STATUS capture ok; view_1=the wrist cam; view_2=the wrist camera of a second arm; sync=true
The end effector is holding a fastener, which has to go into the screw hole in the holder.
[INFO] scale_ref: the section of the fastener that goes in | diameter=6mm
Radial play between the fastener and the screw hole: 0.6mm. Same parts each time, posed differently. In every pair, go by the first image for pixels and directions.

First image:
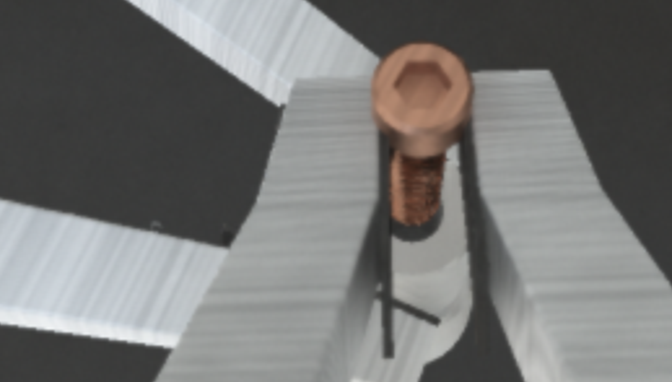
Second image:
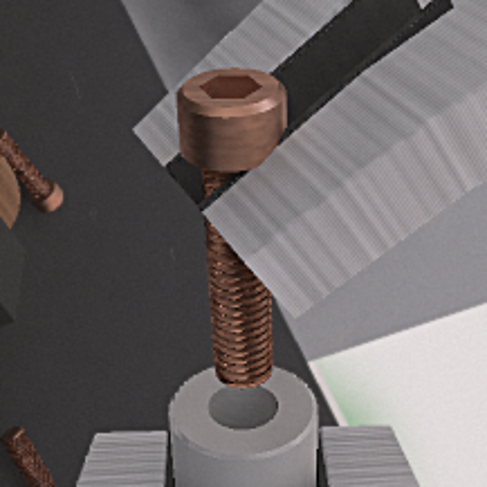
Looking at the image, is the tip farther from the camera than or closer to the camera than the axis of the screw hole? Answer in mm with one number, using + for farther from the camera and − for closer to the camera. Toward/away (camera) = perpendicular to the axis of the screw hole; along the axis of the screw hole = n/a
0
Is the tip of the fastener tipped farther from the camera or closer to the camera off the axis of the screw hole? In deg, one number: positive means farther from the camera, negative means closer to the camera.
-1
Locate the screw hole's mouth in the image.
(411, 210)
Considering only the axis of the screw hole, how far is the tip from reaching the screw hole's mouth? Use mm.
4 mm

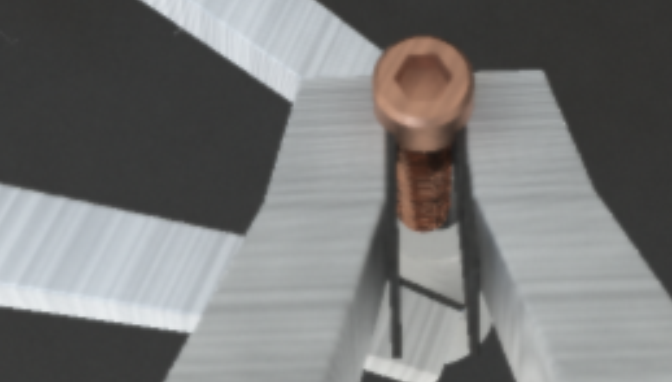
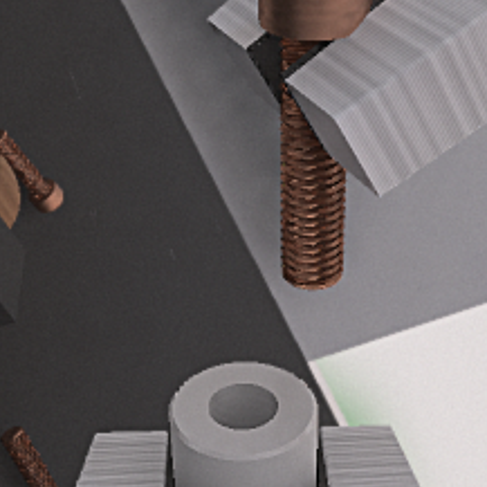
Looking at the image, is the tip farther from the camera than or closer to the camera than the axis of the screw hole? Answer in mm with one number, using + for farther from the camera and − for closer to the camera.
-7
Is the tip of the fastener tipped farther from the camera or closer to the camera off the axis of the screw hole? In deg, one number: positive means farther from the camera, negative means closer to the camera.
0
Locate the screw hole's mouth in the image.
(436, 201)
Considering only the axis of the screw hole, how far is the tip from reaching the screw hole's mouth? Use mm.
15 mm

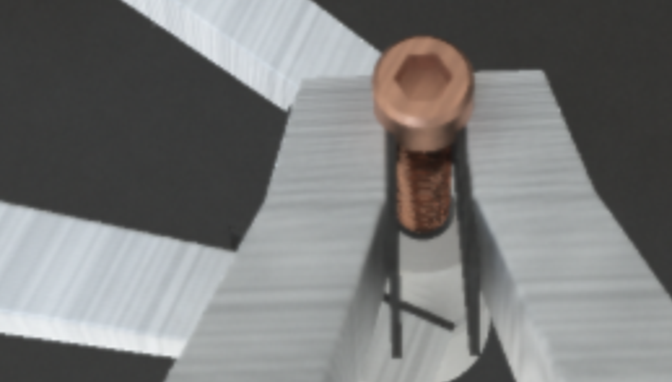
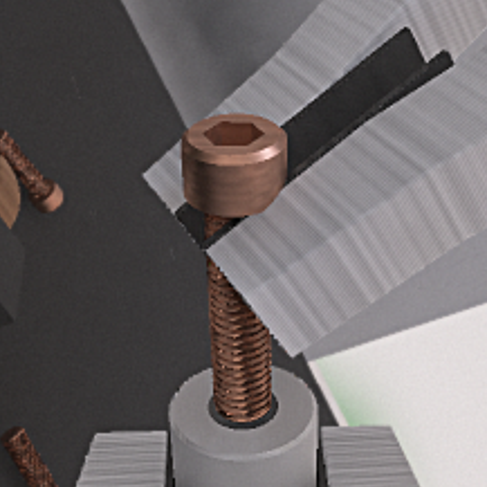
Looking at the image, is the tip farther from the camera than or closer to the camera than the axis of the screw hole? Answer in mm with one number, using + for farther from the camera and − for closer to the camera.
0
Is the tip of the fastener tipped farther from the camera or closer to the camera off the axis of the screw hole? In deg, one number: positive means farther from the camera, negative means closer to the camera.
0
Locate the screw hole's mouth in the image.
(422, 208)
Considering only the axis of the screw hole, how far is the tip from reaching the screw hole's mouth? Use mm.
0 mm

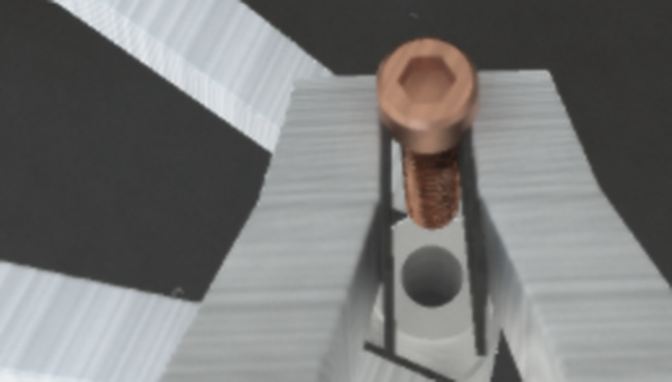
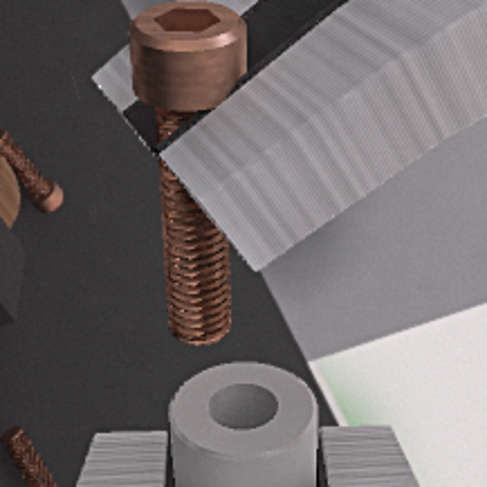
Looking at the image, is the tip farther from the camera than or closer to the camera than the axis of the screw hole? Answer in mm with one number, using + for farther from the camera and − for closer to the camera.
4
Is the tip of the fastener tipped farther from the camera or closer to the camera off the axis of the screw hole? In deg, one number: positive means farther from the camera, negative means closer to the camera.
0
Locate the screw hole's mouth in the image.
(431, 276)
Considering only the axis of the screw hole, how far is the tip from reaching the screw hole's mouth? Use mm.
11 mm
